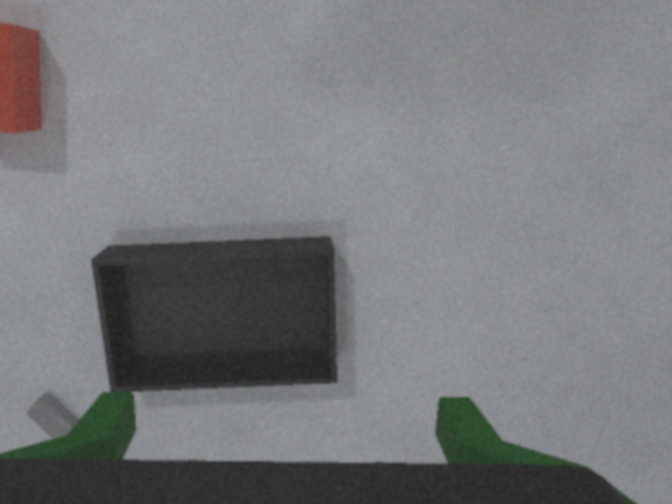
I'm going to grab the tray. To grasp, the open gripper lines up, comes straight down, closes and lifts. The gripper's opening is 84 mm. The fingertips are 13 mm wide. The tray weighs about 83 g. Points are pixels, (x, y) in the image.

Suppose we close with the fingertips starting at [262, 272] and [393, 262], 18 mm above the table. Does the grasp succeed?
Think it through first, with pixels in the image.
Way in: clear.
The fingers overlap it by 13 mm from their tips.
Width at the pads: 3 mm
Once gripped, the pads press on it head-on.
Weight: about 83 g
Center of mass: [222, 310], 77 mm horizontally from the middle of where it's gripped
The pads can hold that.
Answer: Yes
